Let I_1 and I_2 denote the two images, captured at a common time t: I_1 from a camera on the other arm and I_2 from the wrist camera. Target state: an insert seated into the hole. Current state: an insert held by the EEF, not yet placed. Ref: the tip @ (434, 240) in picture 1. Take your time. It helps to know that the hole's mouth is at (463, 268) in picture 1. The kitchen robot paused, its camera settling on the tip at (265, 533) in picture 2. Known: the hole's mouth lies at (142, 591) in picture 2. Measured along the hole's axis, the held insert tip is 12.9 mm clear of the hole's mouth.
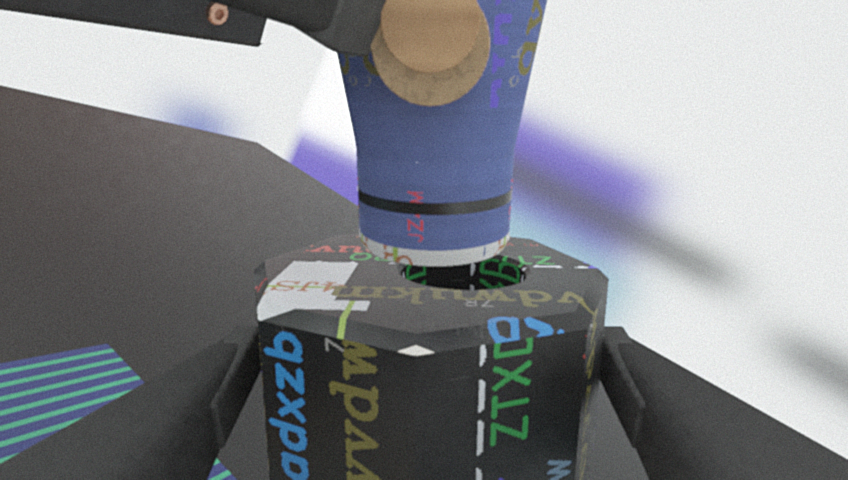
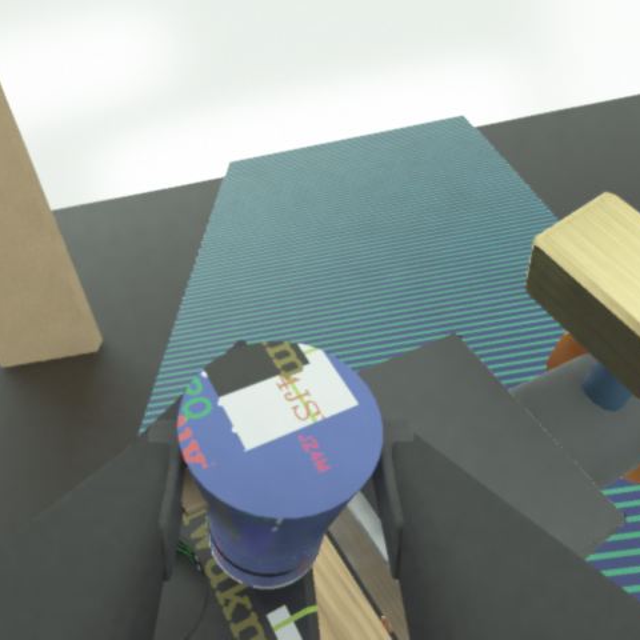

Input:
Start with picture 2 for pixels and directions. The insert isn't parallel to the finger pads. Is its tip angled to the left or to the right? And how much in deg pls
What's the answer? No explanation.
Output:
Left, 4°

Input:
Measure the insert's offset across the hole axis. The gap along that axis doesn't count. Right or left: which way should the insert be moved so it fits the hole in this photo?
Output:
left

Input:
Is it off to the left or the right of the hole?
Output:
right

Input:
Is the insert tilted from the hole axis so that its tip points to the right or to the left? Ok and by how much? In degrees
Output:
Left, 5°

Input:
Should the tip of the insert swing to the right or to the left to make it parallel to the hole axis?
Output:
Right
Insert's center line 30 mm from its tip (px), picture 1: (435, 40)
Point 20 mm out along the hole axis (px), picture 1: (465, 176)
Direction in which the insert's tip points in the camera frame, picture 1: [0.00, 0.95, 0.31]
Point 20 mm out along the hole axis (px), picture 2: (126, 558)
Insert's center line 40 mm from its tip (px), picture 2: (279, 433)
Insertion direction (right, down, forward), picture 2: [-0.01, 0.63, 0.78]
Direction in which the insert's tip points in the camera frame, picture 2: [-0.09, 0.66, 0.75]
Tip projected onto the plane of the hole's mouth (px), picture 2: (266, 555)
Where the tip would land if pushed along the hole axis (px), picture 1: (433, 315)

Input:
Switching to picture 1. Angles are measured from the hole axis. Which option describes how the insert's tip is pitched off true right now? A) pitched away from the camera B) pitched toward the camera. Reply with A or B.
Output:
A

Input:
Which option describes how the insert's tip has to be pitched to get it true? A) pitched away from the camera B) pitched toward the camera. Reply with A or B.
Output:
B

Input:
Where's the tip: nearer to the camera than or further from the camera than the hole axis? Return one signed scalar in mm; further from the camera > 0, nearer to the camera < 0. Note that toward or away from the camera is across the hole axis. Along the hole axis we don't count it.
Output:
-27

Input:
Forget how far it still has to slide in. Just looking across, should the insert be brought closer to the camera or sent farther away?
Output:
farther away
